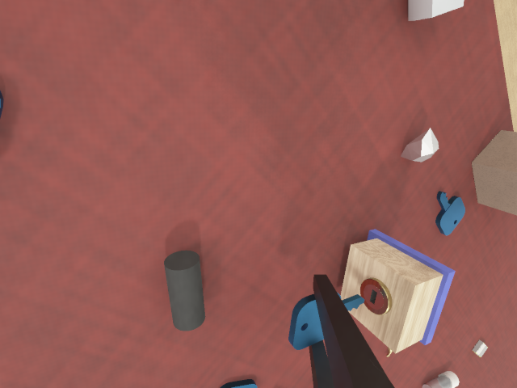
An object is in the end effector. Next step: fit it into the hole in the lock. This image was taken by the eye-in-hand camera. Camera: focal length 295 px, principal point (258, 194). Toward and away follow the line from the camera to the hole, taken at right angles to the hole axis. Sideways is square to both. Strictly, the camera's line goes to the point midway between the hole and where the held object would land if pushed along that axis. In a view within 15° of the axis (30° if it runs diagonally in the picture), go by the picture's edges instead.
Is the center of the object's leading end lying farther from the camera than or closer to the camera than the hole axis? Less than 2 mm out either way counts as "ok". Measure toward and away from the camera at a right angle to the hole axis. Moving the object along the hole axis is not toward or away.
ok

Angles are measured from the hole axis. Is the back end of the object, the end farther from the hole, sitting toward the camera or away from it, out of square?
Toward the camera

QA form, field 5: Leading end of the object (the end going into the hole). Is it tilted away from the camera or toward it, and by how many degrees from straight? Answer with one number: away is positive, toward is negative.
2°

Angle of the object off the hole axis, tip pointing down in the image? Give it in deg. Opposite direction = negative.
-1
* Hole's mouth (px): (373, 296)
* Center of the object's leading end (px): (362, 299)
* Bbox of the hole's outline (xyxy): [369, 289, 377, 304]
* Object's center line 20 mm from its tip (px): (334, 310)
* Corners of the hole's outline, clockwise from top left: (372, 289), (377, 292), (374, 304), (369, 300)
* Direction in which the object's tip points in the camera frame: [0.86, -0.10, 0.51]
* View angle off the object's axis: 46°
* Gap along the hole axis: 7.4 mm
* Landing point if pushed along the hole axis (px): (372, 296)
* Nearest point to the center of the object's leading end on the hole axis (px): (363, 300)
